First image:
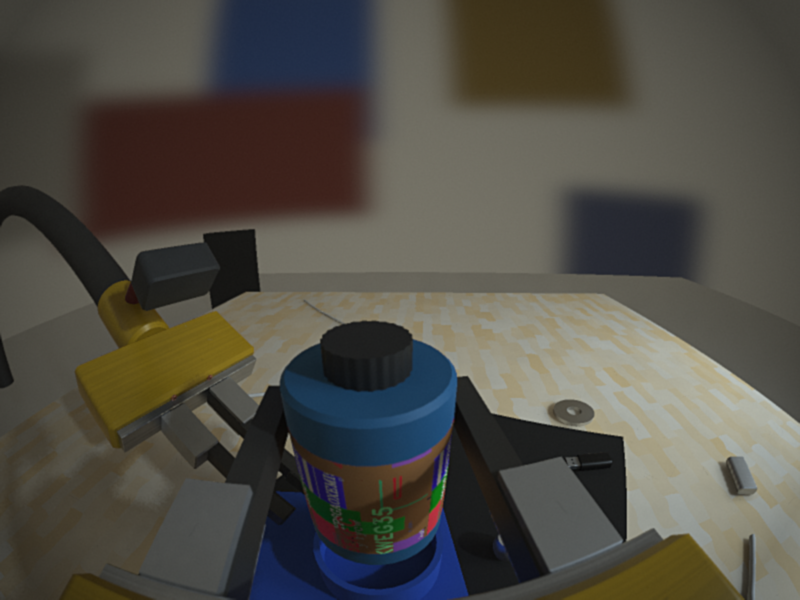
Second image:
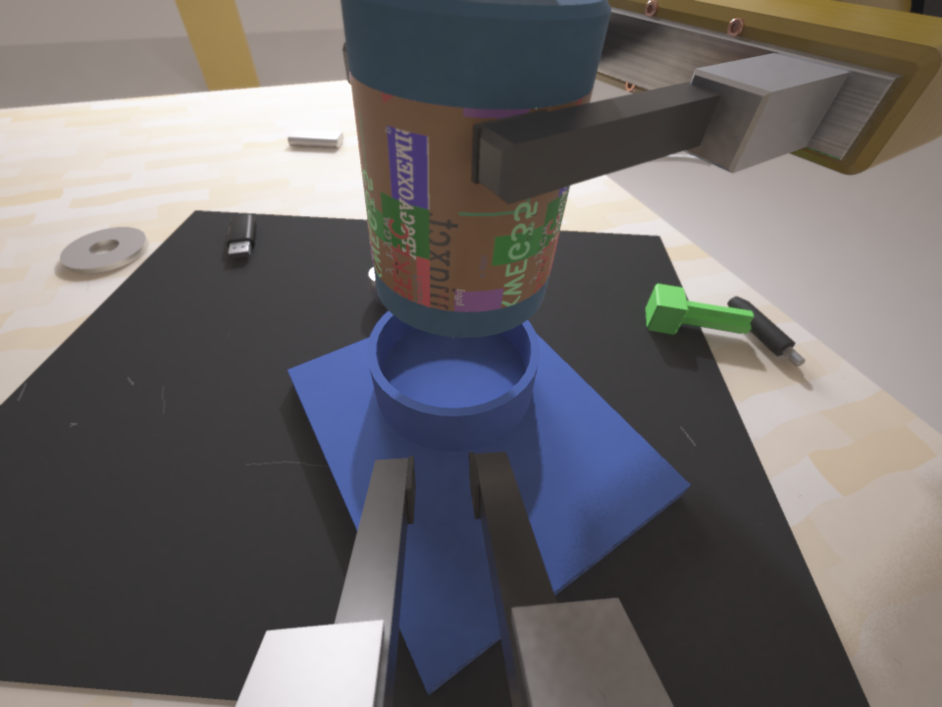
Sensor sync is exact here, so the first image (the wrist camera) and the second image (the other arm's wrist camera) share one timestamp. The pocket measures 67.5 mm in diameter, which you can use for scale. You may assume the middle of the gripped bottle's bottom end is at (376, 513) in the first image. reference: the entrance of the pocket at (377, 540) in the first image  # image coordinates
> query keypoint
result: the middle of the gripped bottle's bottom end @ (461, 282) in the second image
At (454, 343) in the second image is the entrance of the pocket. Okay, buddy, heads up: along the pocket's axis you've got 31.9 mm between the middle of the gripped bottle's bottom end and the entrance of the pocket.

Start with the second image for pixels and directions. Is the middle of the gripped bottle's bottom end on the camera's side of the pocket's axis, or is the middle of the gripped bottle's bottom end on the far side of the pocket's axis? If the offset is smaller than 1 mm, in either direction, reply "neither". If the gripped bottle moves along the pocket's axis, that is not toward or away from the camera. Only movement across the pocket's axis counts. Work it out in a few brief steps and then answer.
The second image: leading end at (461, 282), pocket at (454, 343)
The first image: leading end at (376, 513), pocket at (377, 540)
Let g be the gap along the axis, d the offset away from the second image's camera, and s the offset to the right in the second image
s ≈ 2.8 mm
In the second image it looks 23.5 mm out along the axis: 0.68 g + 0.73 d - 0.01 s = 23.5
In the first image it looks 14.7 mm out along the axis: 0.55 g - 0.43 d - 0.71 s = 14.7
Solving: g = 32.1 mm, d = 2.3 mm
Answer: far side

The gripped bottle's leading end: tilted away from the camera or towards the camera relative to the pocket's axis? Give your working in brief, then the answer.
If it were straight, the gripped bottle would be seen about 51° from end-on
It's seen about 53° from end-on
Its tail end leans 53 - 51 = 2° away from the camera, so its leading end points towards the camera
Answer: towards

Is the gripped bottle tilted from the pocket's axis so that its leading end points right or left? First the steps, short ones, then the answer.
Leading end at (461, 282)
50 mm back along its center line: (468, 150)
If it were straight, that would be at (462, 151)
The difference has a component of 6.0 px right
At about 3.32 px/mm, that's 6.0 / 3.32 = 1.8 mm
Its tail end leans asin(1.8 / 50) = 2° that way, so its leading end points left
Answer: left
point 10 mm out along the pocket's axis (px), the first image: (377, 531)
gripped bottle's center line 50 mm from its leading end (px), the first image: (372, 445)
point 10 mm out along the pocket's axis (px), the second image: (453, 327)
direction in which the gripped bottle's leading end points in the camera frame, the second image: [-0.06, 0.71, 0.71]
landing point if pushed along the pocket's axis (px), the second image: (460, 339)
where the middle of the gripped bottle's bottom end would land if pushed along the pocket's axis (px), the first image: (379, 545)
